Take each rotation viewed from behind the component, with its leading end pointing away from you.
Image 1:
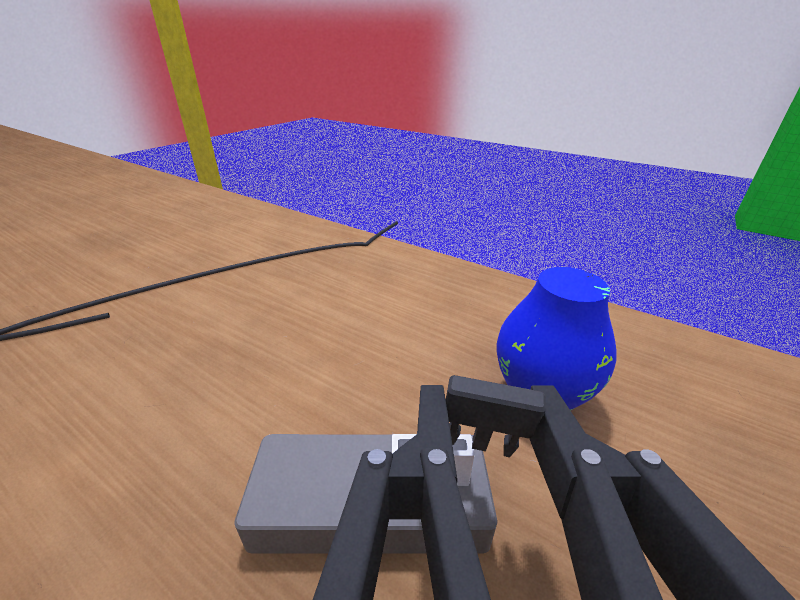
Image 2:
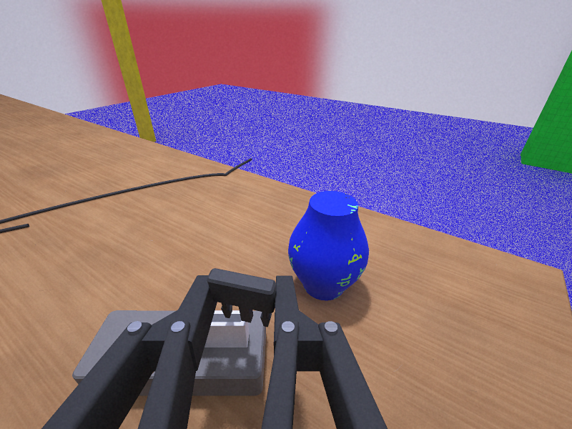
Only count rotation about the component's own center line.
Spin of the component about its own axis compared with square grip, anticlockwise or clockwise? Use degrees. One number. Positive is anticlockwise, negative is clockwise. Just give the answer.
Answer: -13

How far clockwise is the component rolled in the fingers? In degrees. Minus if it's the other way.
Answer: 13
